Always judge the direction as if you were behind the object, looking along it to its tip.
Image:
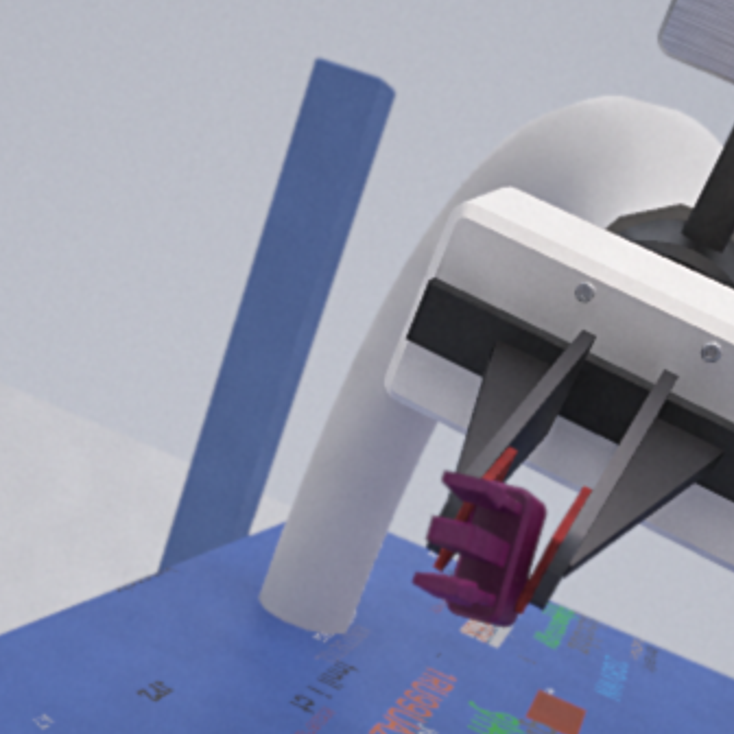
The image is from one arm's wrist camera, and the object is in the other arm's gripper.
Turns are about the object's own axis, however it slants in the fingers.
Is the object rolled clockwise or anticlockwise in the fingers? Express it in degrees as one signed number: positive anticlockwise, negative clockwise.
-13
